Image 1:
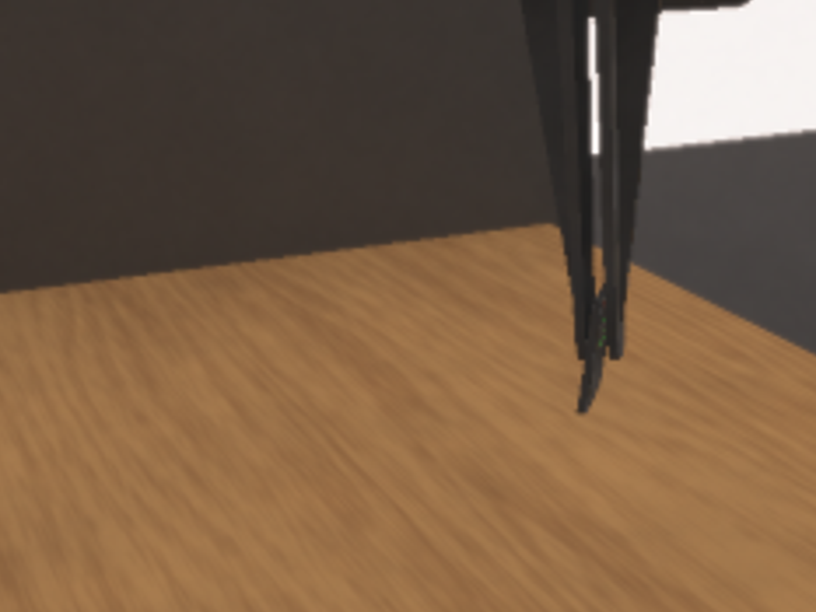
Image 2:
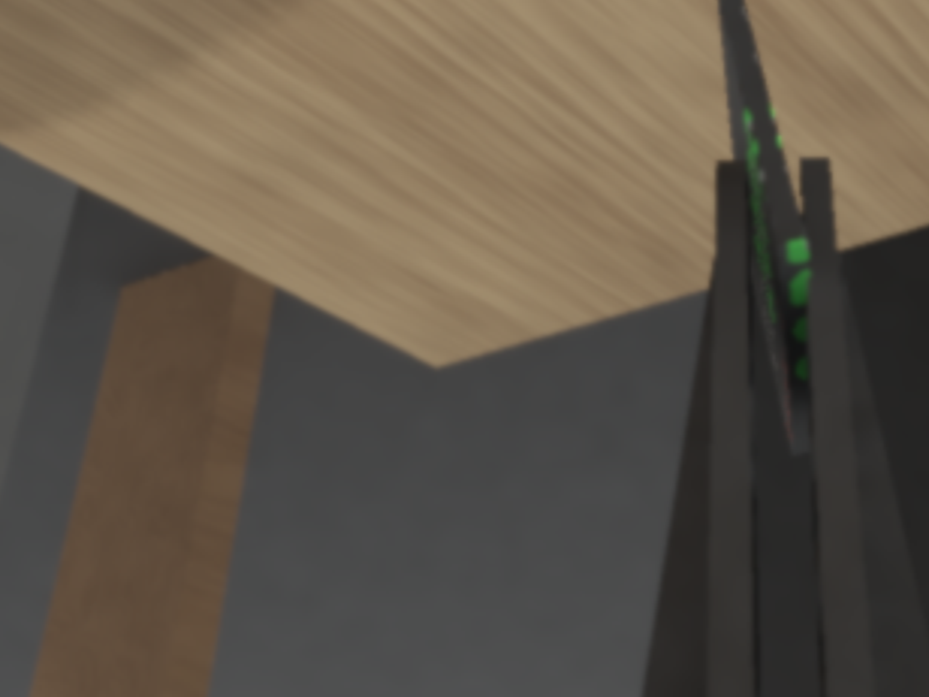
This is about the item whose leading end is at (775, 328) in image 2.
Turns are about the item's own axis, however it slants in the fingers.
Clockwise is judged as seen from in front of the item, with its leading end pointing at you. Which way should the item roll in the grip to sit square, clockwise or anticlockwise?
anticlockwise

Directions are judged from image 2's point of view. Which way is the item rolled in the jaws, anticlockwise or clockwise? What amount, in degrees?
anticlockwise, 10.1°
